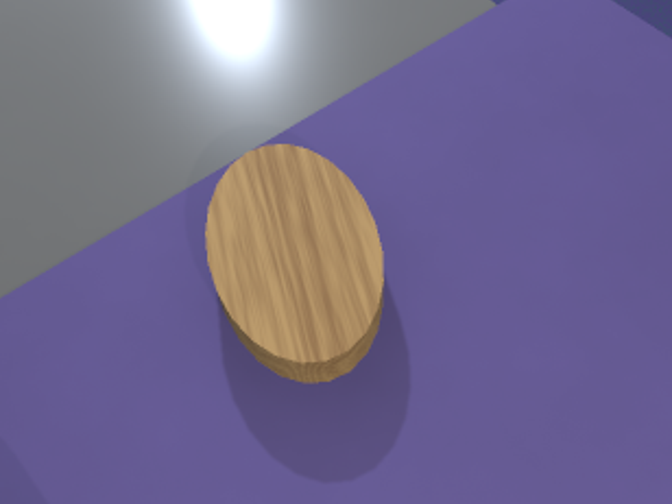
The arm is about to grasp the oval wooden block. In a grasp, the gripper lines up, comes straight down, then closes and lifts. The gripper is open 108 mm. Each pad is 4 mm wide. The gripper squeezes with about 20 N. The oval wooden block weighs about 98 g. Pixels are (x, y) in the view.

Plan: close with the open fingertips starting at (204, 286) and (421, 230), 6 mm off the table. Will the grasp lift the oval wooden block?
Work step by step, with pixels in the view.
Way in: clear.
The fingers overlap it by 15 mm from their tips.
Width at the pads: 78 mm
Once gripped, the pads press on it head-on.
Weight: about 98 g
Center of mass: (295, 255), 2 mm horizontally from the middle of where it's gripped
The pads can hold that.
Answer: Yes.
